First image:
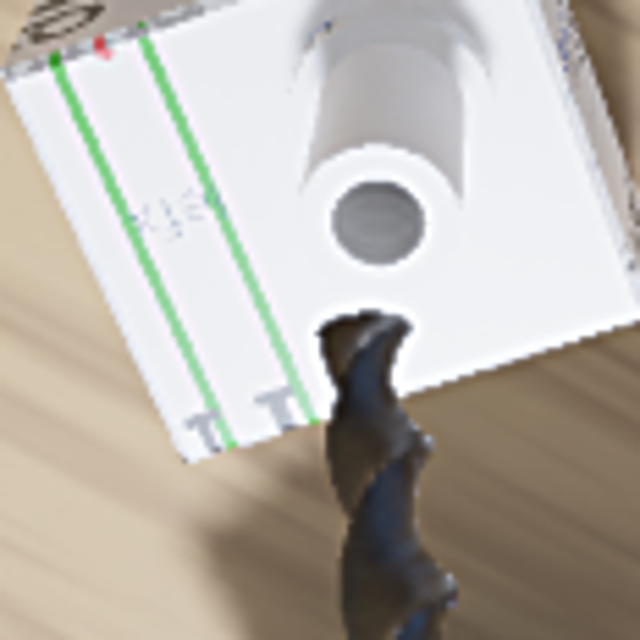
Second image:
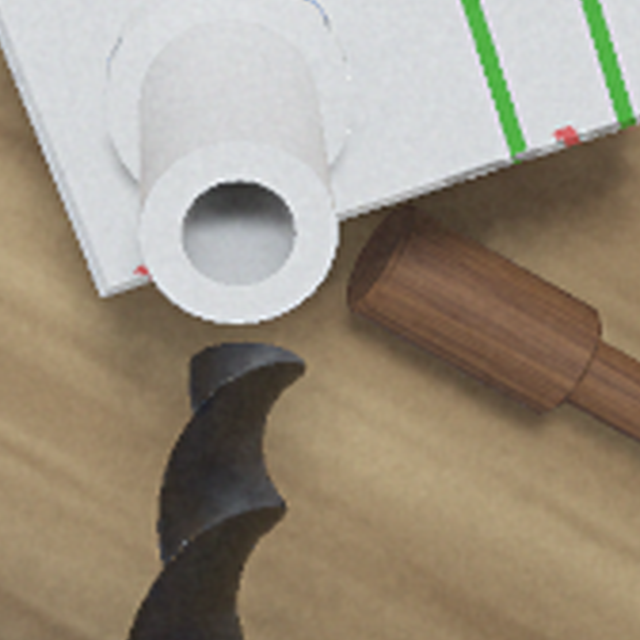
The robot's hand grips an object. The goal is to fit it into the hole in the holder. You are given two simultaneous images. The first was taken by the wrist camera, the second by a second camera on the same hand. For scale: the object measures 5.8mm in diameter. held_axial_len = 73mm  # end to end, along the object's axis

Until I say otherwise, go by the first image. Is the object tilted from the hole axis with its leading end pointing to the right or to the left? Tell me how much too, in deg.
left, 6°
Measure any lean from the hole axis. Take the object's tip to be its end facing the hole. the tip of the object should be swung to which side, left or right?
right
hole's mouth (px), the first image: (378, 223)
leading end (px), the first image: (365, 329)
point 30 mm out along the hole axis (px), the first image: (350, 450)
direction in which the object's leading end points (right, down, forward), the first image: [-0.12, -0.42, 0.90]
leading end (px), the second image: (247, 366)
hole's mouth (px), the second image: (238, 233)
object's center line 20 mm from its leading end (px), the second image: (211, 570)
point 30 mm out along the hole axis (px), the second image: (258, 503)
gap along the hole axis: 15.8 mm
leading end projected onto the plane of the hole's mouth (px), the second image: (238, 236)
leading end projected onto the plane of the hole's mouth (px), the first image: (378, 220)
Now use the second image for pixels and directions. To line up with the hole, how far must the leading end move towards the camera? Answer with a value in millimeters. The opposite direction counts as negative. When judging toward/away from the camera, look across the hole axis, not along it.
0.2
